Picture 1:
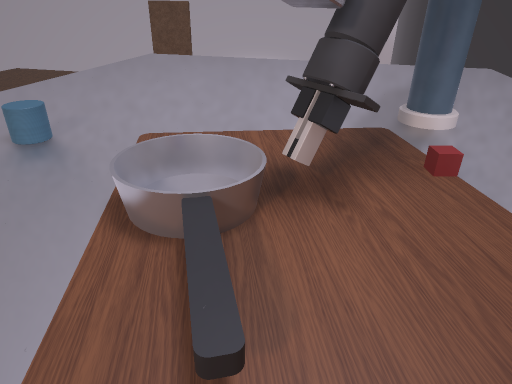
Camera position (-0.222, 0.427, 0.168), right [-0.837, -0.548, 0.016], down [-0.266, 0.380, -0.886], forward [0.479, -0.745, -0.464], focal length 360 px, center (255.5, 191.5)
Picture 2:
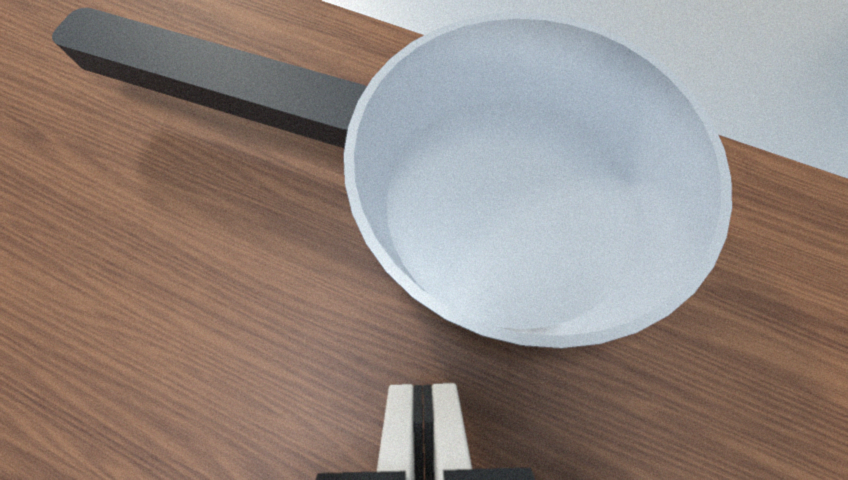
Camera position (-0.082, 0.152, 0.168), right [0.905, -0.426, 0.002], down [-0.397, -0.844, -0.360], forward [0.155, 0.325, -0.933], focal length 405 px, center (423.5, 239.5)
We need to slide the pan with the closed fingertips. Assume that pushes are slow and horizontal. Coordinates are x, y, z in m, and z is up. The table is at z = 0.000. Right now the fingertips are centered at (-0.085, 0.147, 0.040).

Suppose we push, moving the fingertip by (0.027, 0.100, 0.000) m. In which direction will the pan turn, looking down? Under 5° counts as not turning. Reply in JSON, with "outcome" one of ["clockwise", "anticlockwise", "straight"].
{"outcome": "clockwise"}

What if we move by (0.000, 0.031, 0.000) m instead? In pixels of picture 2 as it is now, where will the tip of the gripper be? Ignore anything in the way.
(381, 321)

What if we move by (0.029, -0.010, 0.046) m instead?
(583, 410)

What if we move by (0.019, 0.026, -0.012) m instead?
(441, 315)

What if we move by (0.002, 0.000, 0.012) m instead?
(428, 418)

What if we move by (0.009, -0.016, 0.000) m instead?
(475, 459)
